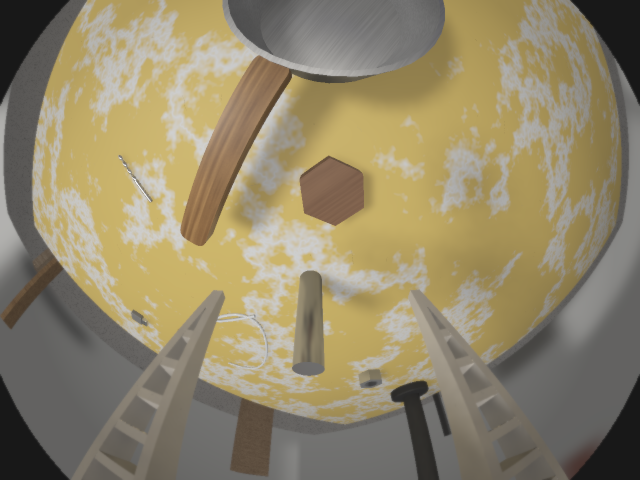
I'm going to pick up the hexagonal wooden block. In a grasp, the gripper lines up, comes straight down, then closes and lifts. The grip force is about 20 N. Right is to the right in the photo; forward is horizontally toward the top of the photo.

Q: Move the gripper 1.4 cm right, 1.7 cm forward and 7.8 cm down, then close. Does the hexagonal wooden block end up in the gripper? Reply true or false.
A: false

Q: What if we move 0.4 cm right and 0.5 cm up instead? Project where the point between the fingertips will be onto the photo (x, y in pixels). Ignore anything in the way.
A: (327, 305)

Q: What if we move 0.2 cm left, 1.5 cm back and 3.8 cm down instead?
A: (314, 271)
